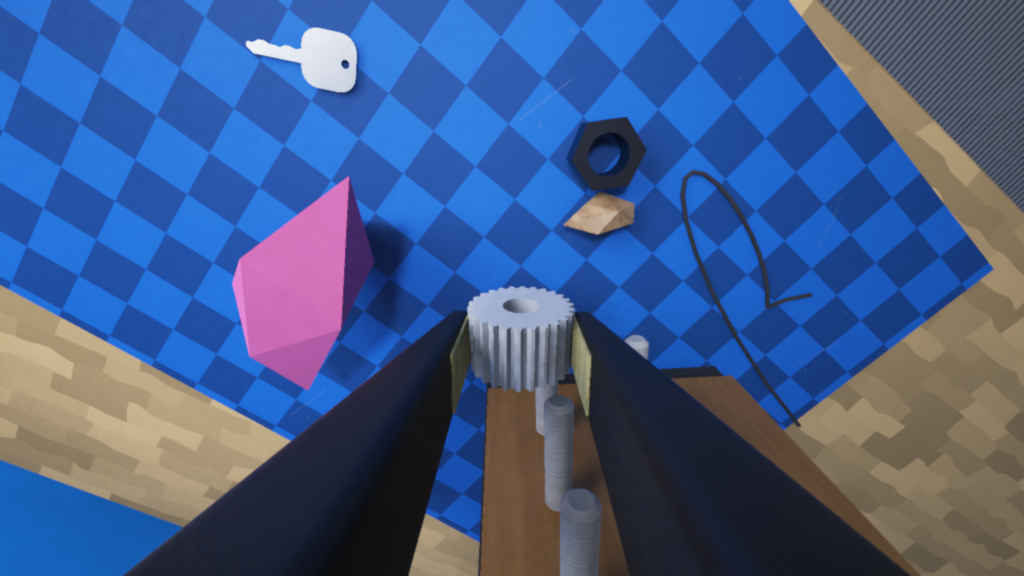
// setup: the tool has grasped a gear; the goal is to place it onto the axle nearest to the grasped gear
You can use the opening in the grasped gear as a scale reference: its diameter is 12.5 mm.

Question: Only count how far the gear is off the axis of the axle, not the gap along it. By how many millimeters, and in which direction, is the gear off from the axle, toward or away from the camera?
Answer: 3.7 mm away from the camera
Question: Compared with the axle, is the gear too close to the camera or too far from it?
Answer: Too far
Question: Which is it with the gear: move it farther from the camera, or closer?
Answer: Move it closer to the camera, 3.7 mm.
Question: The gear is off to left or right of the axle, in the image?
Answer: Left
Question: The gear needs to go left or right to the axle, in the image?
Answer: Right
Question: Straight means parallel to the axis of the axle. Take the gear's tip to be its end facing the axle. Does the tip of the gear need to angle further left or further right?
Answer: Further right
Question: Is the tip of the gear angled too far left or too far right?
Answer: Too far left
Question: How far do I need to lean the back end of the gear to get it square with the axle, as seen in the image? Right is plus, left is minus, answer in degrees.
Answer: -2°
